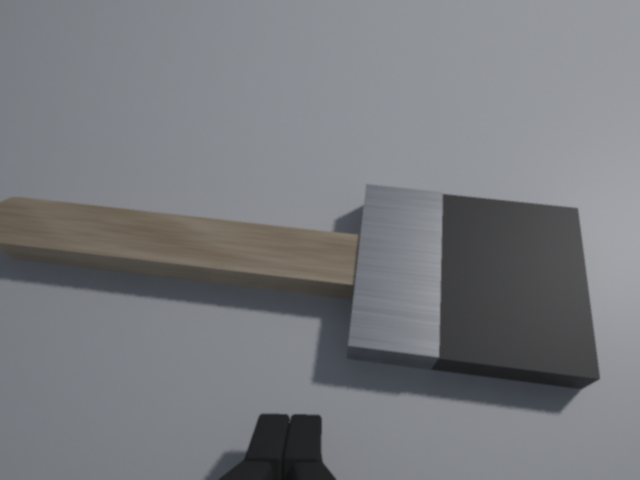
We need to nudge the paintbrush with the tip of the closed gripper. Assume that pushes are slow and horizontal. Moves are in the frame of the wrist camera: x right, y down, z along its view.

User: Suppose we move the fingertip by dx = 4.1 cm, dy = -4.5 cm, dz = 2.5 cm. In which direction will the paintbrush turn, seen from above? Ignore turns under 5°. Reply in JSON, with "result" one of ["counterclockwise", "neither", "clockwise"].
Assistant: {"result": "counterclockwise"}

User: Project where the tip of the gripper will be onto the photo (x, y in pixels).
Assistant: (423, 266)

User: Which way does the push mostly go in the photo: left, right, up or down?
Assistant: up

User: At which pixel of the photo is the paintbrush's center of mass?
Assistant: (352, 267)
